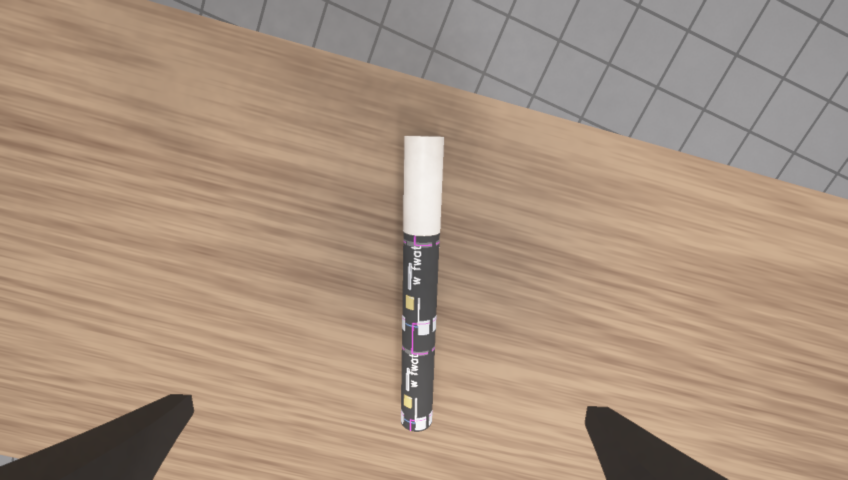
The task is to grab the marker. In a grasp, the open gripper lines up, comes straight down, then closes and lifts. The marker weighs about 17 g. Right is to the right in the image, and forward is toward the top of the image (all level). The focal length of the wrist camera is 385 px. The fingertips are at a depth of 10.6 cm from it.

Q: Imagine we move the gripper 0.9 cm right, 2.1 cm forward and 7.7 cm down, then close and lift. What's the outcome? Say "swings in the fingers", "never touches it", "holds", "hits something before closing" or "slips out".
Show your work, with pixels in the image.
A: Open fingertips: [304, 247] and [544, 253]
Their height above the table: 0.6 cm
Way in: clear.
The fingers overlap it by 1.0 cm from their tips.
Width at the pads: 1.5 cm
Once gripped, the pads press on it head-on.
Weight: about 17 g
Center of mass: [419, 293], 2.0 cm horizontally from the middle of where it's gripped
The pads can hold that.
Answer: holds
